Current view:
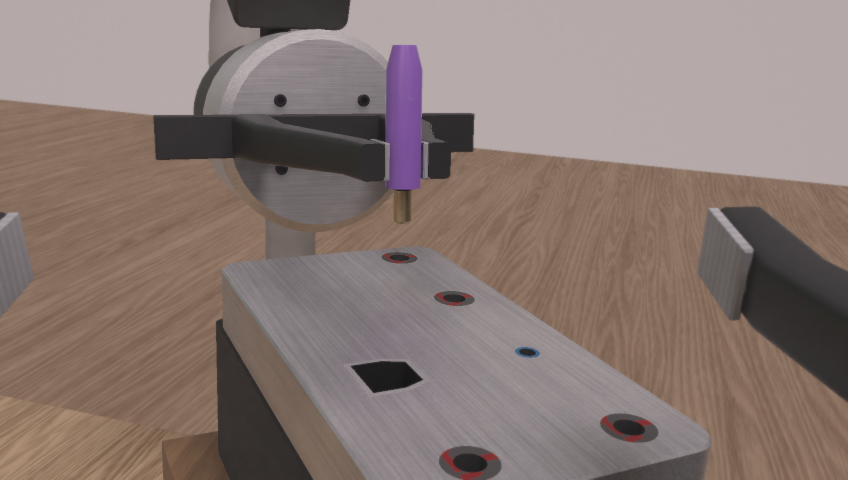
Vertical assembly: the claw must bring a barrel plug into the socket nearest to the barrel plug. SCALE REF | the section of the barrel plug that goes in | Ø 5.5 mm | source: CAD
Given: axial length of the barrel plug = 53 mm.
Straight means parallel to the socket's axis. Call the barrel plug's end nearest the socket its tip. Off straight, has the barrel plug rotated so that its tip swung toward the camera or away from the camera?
Toward the camera

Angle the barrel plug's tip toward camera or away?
away

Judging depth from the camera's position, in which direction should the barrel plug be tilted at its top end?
Toward the camera's position

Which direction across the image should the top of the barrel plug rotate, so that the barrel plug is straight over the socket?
Right

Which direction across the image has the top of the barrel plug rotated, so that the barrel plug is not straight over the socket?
Left

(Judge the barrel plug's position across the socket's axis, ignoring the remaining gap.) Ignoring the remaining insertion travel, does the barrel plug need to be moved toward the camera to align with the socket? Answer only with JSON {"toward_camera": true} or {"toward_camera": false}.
{"toward_camera": true}
